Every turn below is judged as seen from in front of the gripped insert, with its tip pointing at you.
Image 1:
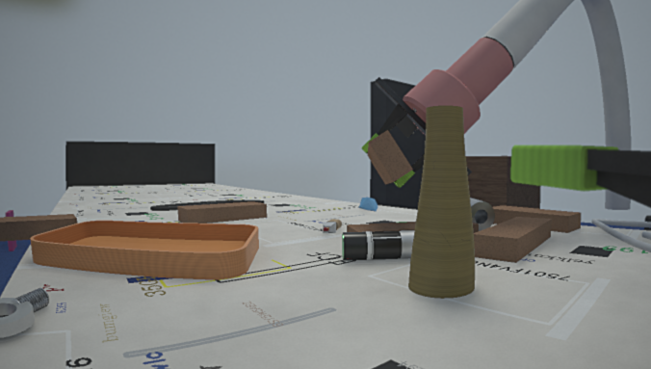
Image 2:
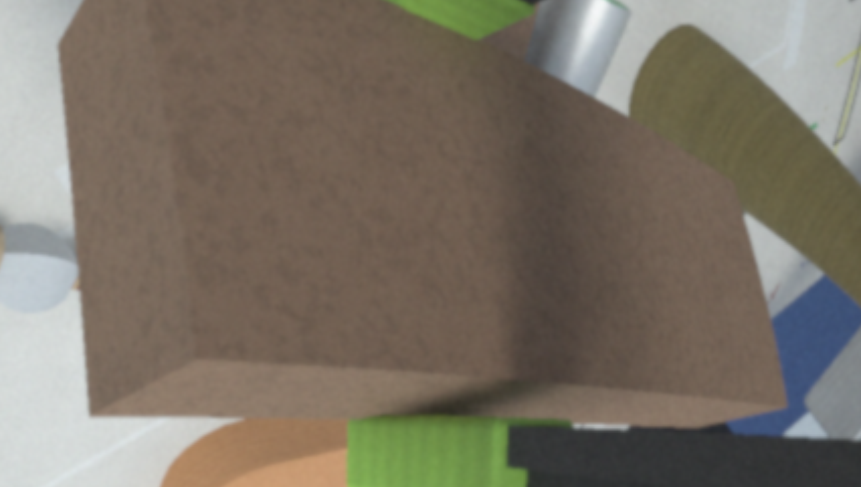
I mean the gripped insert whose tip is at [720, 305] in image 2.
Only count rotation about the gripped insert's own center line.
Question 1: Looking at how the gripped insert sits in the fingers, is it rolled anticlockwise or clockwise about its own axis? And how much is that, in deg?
12° clockwise
